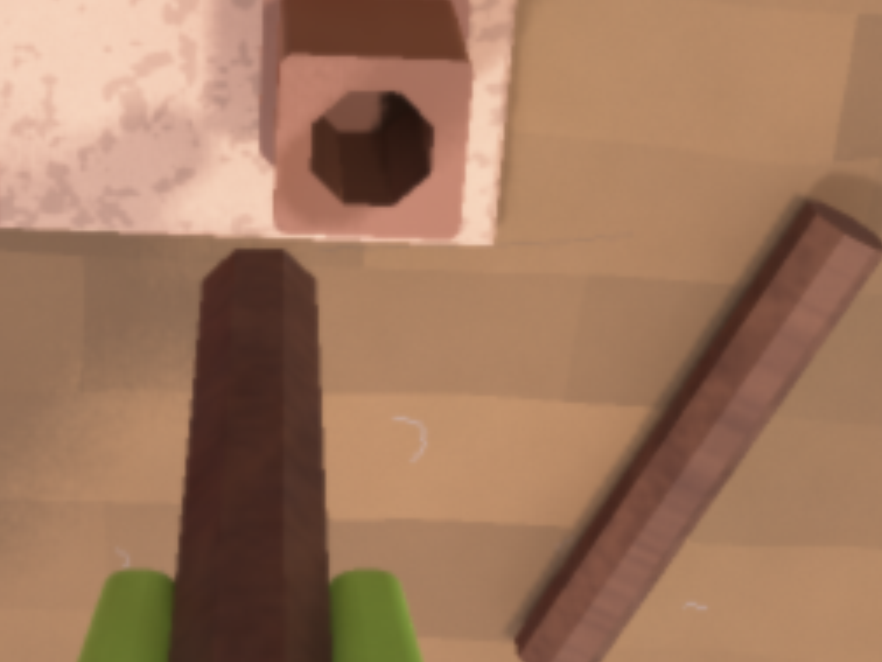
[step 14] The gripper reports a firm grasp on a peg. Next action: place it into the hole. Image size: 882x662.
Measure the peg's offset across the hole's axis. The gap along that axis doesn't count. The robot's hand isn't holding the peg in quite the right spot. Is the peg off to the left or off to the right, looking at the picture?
It's off to the left.
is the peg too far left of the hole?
yes
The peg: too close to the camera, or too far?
Too far
